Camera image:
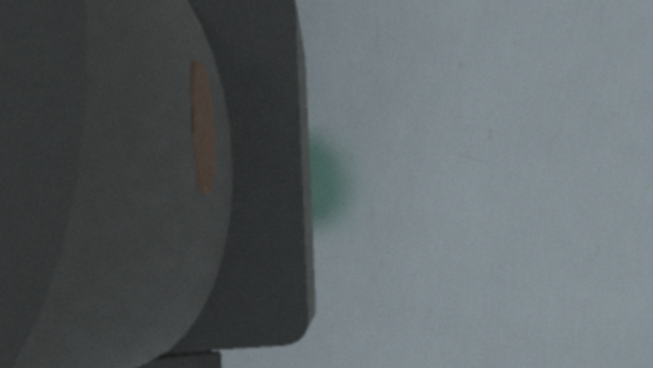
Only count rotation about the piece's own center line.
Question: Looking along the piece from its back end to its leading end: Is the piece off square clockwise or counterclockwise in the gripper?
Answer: counterclockwise
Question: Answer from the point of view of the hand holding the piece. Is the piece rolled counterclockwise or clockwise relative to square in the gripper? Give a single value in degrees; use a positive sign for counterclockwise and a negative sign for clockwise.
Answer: 2
